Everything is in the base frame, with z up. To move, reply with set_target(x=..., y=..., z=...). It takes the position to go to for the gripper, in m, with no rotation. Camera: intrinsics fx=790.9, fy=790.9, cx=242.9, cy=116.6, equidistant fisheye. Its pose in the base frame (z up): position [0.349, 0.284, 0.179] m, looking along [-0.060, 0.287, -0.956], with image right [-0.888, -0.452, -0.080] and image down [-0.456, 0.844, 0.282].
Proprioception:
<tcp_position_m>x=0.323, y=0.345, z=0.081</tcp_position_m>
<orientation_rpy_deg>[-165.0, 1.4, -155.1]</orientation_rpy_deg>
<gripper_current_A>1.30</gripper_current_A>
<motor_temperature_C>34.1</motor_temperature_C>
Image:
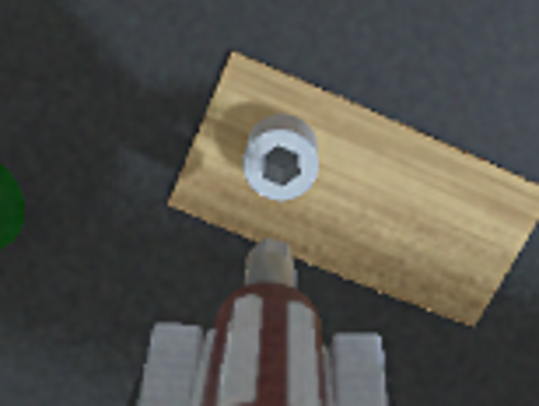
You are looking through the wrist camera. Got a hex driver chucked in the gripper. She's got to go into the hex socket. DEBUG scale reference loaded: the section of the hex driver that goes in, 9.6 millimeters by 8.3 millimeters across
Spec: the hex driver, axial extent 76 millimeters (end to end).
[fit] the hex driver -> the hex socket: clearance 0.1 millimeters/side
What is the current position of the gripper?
x=0.323, y=0.345, z=0.081
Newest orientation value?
[-165.0, 1.4, -155.1]
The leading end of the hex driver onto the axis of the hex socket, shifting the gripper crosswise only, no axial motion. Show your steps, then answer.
Now at x=0.323, y=0.345, z=0.081
Move by x=0.005, y=-0.011, z=0.000
x: 0.323 + 0.005 = 0.328
y: 0.345 - 0.011 = 0.334
z: 0.081 + 0.000 = 0.081
Answer: set_target(x=0.328, y=0.334, z=0.081)
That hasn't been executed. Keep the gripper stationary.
set_target(x=0.323, y=0.345, z=0.081)
